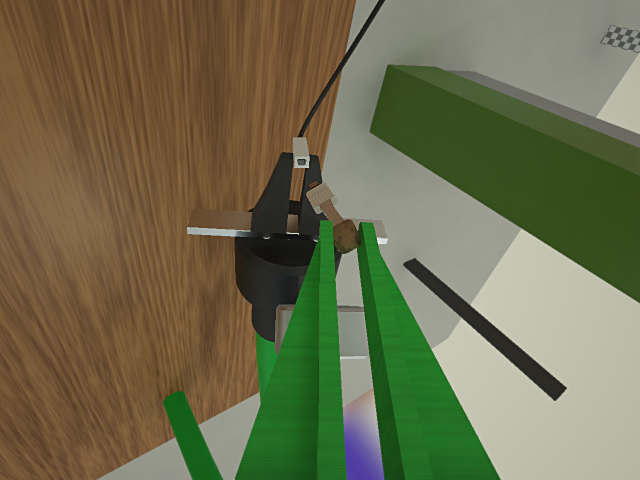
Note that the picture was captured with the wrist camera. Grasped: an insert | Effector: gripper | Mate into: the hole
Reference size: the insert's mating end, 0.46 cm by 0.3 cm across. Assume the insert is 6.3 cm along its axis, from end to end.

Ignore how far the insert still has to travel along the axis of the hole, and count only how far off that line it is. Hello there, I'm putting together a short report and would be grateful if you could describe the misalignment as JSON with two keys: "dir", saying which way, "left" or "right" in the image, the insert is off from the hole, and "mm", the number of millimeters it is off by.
{"dir": "right", "mm": 4.6}
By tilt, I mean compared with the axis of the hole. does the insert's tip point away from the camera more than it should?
yes
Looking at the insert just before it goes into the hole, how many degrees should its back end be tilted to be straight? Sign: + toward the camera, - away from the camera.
-5°
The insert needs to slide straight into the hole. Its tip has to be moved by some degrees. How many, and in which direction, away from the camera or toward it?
5 degrees, toward the camera.
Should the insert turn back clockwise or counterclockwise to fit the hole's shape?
clockwise
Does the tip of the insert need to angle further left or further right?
Further right
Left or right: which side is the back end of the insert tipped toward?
Right
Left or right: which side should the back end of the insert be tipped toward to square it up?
Left
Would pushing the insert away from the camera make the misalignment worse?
Yes
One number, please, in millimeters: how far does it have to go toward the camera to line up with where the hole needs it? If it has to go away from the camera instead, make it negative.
+5.2 mm
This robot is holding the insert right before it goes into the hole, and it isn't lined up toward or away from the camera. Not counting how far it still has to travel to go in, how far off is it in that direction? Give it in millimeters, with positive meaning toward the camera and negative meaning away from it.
-5.2 mm
